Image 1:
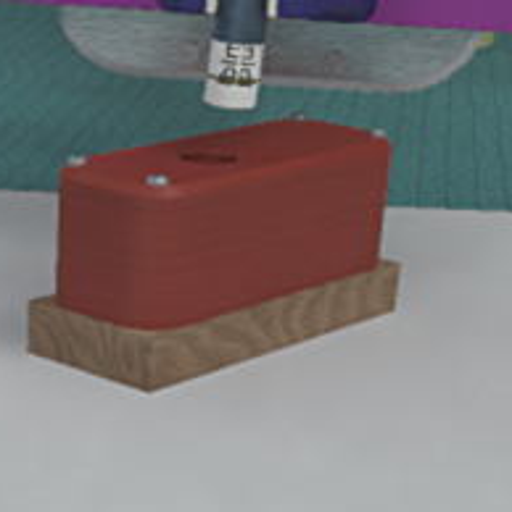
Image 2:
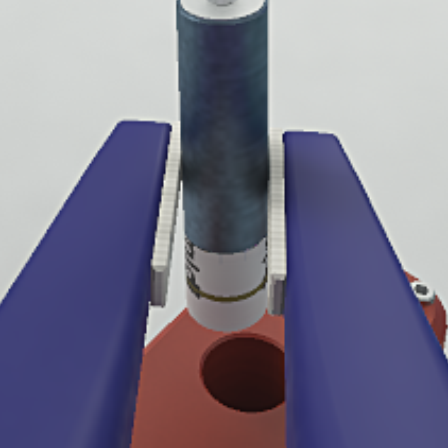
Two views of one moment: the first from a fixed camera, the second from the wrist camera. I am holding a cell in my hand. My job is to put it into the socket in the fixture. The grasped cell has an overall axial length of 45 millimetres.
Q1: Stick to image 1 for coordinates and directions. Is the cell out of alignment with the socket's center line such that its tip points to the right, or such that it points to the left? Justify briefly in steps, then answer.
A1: Tip at (229, 104)
10 mm back along its center line: (236, 54)
If it were straight, that would be at (233, 53)
The difference has a component of 3.1 px to the right
At about 4.94 px/mm, that's 3.1 / 4.94 = 0.6 mm
Its rear end leans asin(0.6 / 10) = 3° that way, so its tip points to the left
Answer: left

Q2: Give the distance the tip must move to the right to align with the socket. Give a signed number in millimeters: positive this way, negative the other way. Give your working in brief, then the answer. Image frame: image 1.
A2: Tip at (229, 104), socket at (208, 157)
Gap along the axis ≈ 11.0 mm
Pushed straight in, it lands at (225, 158)
Its miss has a component of 16.3 px to the right
Scale that way ≈ 4.79 px/mm
Offset = 16.3 / 4.79 = 3.4 mm
Answer: -3.4

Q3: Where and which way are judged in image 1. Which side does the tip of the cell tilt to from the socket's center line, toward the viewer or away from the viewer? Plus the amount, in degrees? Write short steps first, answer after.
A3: If it were straight, the cell would be seen about 80° from end-on
It's seen about 80° from end-on
Its rear end leans 80 - 80 = 0°
Answer: 0 deg
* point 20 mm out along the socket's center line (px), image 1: (216, 57)
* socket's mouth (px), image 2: (248, 370)
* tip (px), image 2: (227, 302)
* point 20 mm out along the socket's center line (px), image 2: (258, 250)
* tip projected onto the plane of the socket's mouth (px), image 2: (223, 367)
